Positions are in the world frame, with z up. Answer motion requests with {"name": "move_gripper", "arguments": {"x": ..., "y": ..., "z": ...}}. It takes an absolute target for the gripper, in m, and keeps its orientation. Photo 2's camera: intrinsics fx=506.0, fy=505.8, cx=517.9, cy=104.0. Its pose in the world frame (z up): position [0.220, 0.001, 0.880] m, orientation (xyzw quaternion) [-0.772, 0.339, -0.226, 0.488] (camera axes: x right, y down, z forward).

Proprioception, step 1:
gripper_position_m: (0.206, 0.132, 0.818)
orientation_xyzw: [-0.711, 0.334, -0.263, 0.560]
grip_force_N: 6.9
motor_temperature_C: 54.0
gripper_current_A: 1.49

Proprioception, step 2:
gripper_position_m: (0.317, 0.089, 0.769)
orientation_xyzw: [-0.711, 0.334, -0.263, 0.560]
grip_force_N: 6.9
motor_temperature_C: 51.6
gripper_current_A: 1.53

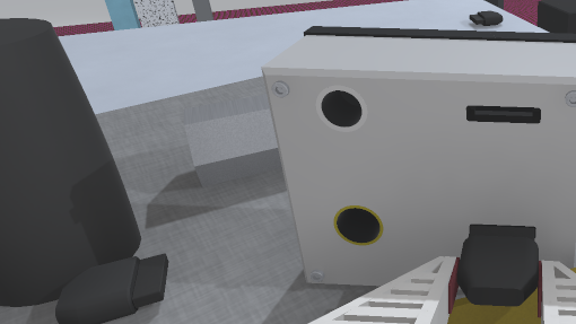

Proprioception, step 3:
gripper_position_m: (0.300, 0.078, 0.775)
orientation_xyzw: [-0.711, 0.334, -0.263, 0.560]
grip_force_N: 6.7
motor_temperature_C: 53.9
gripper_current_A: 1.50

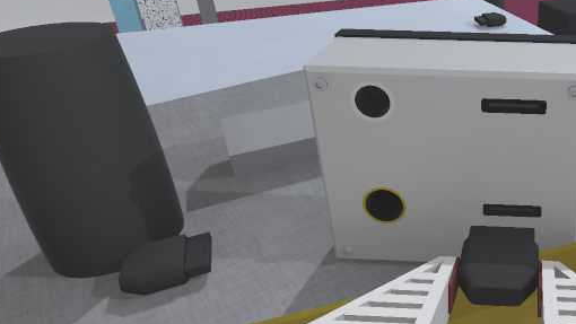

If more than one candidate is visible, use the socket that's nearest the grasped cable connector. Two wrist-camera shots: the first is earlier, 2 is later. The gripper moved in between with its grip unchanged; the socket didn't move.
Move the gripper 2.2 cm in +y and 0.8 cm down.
{"name": "move_gripper", "arguments": {"x": 0.300, "y": 0.100, "z": 0.767}}
